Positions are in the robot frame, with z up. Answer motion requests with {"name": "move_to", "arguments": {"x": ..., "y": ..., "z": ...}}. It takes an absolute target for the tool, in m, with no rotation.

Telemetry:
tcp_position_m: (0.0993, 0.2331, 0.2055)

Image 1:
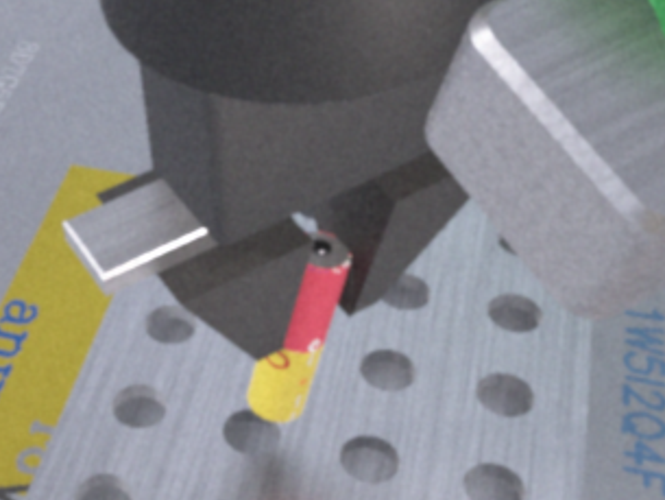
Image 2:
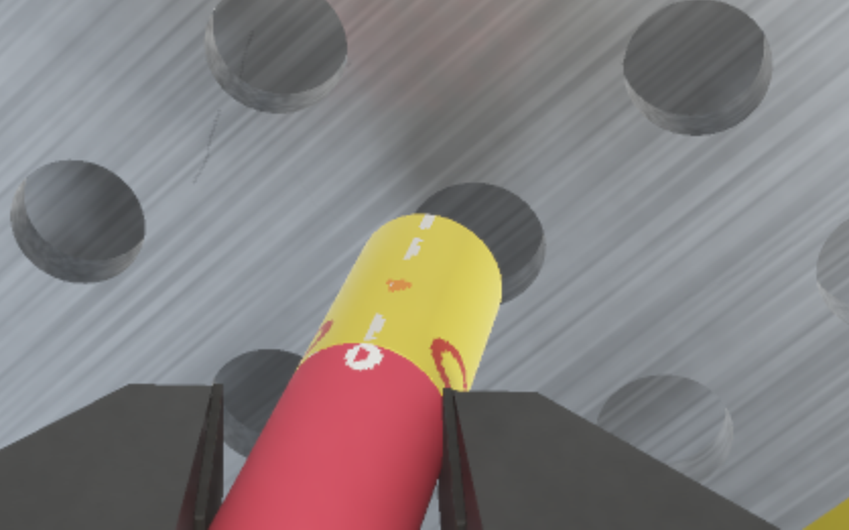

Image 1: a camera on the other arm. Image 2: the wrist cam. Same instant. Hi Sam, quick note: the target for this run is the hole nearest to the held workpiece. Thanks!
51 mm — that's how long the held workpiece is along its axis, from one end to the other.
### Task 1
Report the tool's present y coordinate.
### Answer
0.2331 m
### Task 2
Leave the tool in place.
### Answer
{"name": "move_to", "arguments": {"x": 0.0993, "y": 0.2331, "z": 0.2055}}
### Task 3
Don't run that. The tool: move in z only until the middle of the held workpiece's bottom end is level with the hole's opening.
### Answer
{"name": "move_to", "arguments": {"x": 0.0993, "y": 0.2331, "z": 0.1924}}
